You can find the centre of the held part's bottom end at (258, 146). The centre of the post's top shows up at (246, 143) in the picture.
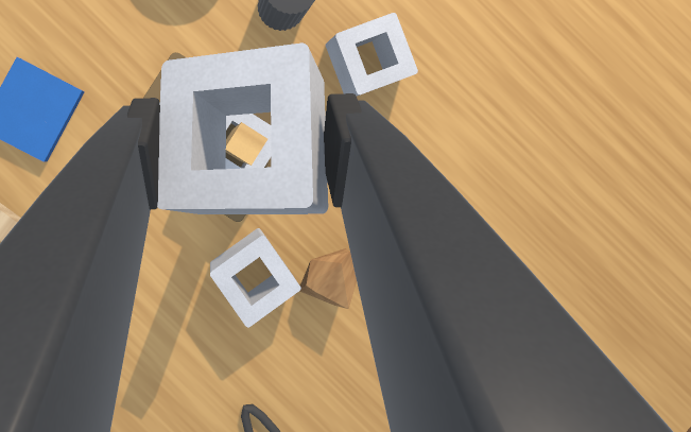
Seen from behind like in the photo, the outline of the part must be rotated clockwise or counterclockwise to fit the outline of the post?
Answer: clockwise
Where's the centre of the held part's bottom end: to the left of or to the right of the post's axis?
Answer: left
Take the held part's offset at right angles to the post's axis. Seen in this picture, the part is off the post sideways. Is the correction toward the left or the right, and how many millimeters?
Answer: Toward the right, 1.4 mm
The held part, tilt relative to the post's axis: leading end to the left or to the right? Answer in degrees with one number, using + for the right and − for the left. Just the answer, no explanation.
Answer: +22
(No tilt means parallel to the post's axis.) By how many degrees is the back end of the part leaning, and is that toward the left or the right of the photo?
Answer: 22°, toward the left.
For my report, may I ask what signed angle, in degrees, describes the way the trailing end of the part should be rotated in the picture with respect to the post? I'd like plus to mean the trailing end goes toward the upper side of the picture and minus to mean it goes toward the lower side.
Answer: -11°
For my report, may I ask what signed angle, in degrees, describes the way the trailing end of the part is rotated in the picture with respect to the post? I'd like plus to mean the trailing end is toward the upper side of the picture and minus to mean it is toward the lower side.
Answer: +11°
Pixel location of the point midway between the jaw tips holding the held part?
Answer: (243, 128)
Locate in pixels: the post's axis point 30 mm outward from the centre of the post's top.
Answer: (254, 142)
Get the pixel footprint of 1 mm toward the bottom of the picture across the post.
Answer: 2.8
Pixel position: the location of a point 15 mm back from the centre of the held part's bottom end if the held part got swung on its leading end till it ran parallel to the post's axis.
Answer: (266, 146)
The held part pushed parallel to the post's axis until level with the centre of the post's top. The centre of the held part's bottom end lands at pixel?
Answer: (242, 147)
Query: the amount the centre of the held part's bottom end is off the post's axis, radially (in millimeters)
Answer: 1.9 mm
